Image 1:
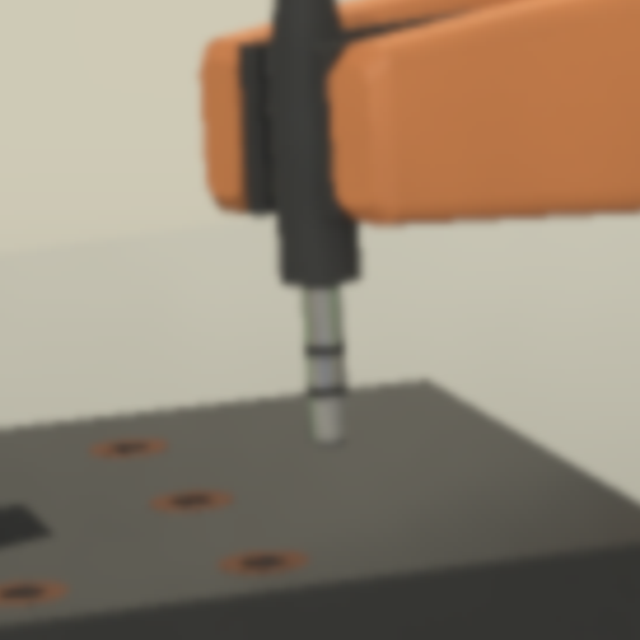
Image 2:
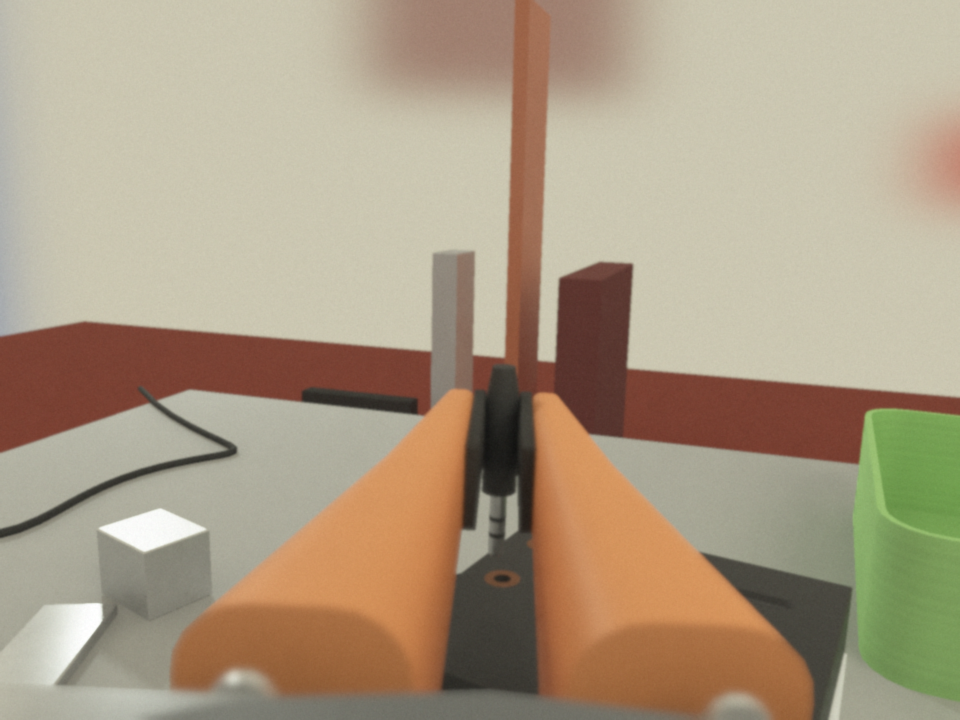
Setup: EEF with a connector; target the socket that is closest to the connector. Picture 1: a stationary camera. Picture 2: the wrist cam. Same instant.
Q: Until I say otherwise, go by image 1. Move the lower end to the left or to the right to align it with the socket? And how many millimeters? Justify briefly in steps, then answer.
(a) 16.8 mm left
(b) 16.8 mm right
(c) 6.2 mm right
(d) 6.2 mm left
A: Lower end at [330, 443], socket at [263, 562]
Gap along the axis ≈ 9.1 mm
Pushed straight in, it lands at [336, 547]
Its miss has a component of 73.1 px to the right
Scale that way ≈ 11.8 px/mm
Offset = 73.1 / 11.8 = 6.2 mm
So: d
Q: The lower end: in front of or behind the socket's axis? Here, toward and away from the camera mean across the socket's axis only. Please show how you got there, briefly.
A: Image 1: lower end at [330, 443], socket at [263, 562]
Image 2: lower end at [496, 553], socket at [502, 578]
Let g be the gap along the axis, d the offset away from image 1's camera, and s the offset to the right in image 1
s ≈ 6.2 mm
In image 1 it looks 9.7 mm out along the axis: 0.97 g + 0.24 d = 9.7
In image 2 it looks -1.4 mm across the axis (right is positive): 0.74 d - 0.67 s = -1.4
Solving: g = 9.1 mm, d = 3.7 mm
So: Behind
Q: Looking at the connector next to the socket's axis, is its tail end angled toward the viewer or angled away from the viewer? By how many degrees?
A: Away, 1°
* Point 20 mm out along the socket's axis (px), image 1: [249, 329]
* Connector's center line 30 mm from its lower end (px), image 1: [310, 92]
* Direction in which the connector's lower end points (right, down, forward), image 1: [0.05, 0.99, 0.11]
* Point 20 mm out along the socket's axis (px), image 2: [504, 492]
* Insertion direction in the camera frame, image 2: [-0.03, 0.98, 0.20]
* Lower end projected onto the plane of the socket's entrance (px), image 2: [494, 594]
